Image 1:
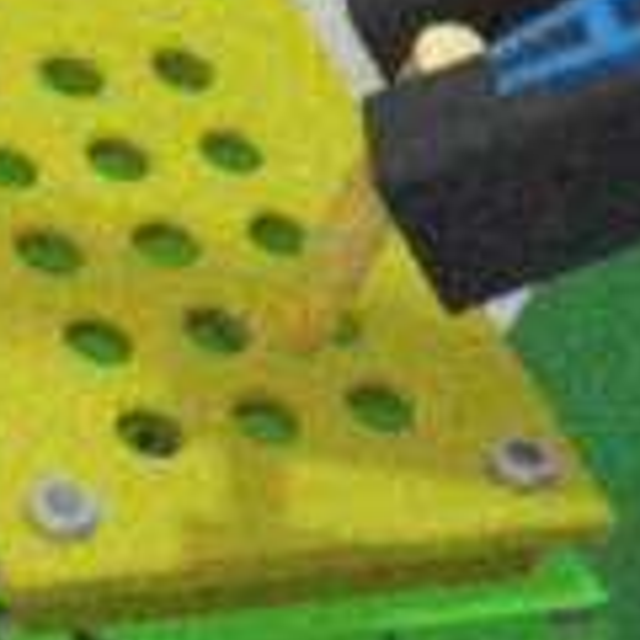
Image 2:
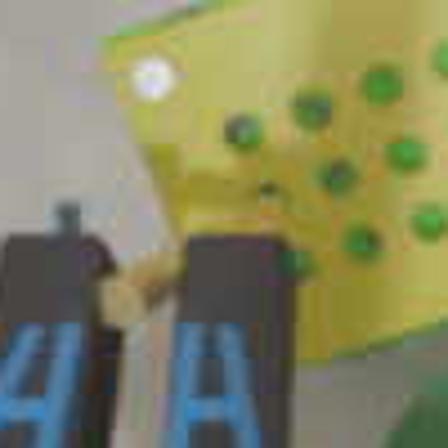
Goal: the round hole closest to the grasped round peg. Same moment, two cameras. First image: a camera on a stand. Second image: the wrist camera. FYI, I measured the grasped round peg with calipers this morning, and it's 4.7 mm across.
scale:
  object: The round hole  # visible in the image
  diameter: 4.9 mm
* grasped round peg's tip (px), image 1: (293, 332)
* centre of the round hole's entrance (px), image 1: (269, 416)
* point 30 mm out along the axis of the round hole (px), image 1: (394, 89)
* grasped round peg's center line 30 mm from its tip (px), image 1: (431, 94)
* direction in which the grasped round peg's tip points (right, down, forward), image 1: [-0.37, 0.52, 0.77]
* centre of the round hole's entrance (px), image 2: (268, 202)
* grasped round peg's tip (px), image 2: (269, 213)
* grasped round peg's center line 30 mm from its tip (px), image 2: (144, 288)
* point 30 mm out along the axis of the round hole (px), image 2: (235, 270)
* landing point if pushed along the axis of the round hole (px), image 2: (275, 200)
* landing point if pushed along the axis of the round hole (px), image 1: (264, 408)

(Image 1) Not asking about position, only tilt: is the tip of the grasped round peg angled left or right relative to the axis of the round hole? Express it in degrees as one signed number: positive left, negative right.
+5

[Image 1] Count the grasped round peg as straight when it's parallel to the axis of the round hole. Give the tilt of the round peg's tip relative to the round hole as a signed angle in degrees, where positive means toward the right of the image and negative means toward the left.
-5°

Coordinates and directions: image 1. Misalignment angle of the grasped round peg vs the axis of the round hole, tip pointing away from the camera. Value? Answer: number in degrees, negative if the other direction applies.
+15
